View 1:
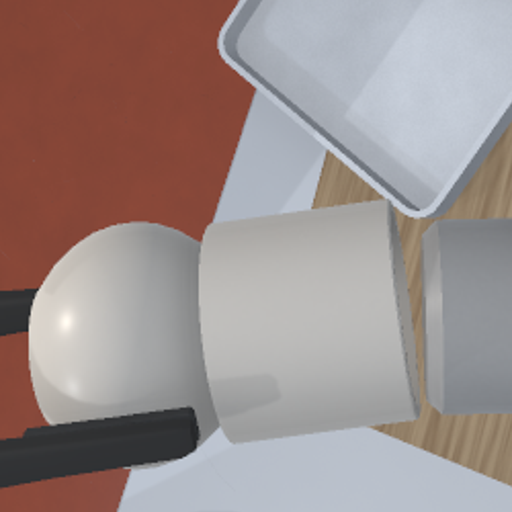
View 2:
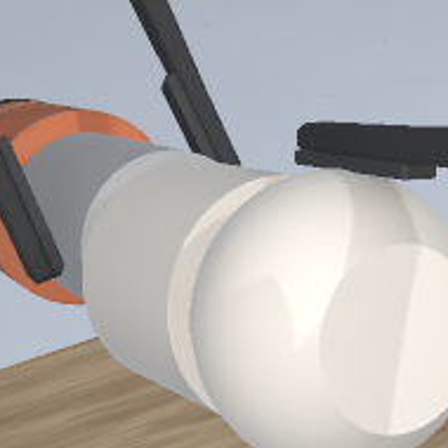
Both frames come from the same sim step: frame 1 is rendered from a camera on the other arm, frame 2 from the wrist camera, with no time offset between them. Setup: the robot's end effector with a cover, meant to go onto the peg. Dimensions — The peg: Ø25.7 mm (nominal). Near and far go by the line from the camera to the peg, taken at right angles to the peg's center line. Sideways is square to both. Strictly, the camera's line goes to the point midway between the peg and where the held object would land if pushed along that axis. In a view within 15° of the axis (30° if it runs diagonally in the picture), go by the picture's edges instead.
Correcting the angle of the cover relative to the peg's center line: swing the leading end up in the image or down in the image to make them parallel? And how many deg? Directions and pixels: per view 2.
3° up
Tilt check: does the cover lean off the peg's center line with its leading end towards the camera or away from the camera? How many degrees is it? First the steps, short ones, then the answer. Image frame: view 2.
Leading end at [184, 270]
30 mm back along its center line: [302, 308]
If it were straight, that would be at [273, 310]
The difference has a component of 27.6 px away from the camera
At about 7.91 px/mm, that's 27.6 / 7.91 = 3.5 mm
Its back end leans asin(3.5 / 30) = 7° that way, so its leading end points towards the camera
Answer: 7° towards
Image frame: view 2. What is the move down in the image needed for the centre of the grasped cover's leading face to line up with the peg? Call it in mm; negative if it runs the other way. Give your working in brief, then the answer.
Leading end at [184, 270], peg at [176, 245]
Gap along the axis ≈ 2.5 mm
Pushed straight on, it lands at [177, 267]
Its miss has a component of 19.6 px down in the image
Scale that way ≈ 7.41 px/mm
Offset = 19.6 / 7.41 = 2.6 mm
Answer: -2.6
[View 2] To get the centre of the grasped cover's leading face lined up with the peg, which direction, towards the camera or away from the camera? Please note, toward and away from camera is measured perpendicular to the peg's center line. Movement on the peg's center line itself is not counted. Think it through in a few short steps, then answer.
View 2: leading end at [184, 270], peg at [176, 245]
View 1: leading end at [405, 307], peg at [423, 316]
Let g be the gap along the axis, d the offset away from view 2's camera, and s the offset downward in view 2
s ≈ 2.7 mm
In view 2 it looks 2.2 mm out along the axis: 0.36 g + 0.93 d - 0.02 s = 2.2
In view 1 it looks 2.5 mm out along the axis: 1.0 g + 0.02 d + 0.01 s = 2.5
Solving: g = 2.4 mm, d = 1.5 mm
Answer: Towards
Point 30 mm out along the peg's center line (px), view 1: [200, 321]
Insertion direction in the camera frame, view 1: [1.00, -0.02, 0.01]
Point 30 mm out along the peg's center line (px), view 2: [262, 280]
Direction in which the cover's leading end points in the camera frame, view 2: [-0.45, -0.02, 0.89]
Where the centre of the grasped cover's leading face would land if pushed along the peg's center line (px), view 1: [423, 306]
